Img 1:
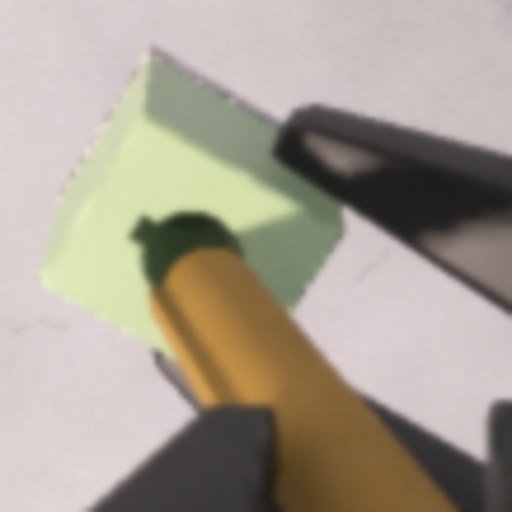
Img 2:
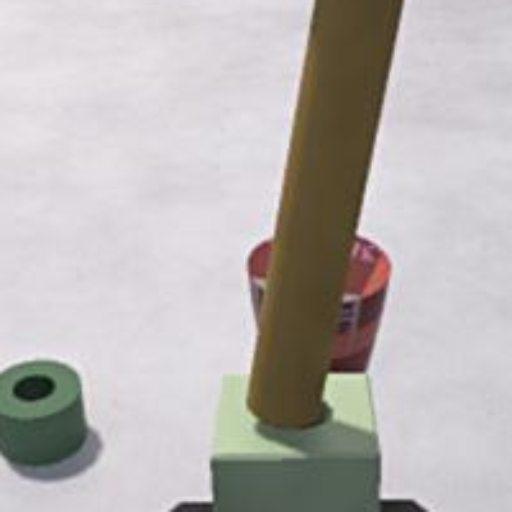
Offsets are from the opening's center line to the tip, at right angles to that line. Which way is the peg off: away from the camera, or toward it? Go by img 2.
toward

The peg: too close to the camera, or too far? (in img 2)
Too close

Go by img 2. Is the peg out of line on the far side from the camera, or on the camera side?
On the camera side, 2.4 mm.

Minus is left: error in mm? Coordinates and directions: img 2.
-1.2 mm

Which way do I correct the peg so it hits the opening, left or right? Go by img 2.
right

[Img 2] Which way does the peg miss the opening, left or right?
left

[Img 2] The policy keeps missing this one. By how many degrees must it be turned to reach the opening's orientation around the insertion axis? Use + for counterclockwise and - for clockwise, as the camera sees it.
-34°

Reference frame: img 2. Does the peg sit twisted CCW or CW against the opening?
It sits twisted 34° CCW.

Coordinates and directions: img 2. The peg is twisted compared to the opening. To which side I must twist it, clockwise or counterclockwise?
Clockwise

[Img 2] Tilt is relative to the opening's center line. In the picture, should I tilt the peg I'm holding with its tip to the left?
No

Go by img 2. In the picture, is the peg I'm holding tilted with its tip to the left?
Yes

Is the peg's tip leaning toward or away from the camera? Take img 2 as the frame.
It's leaning away from the camera.

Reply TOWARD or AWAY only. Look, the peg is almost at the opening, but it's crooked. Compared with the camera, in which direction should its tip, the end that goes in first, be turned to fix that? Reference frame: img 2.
TOWARD
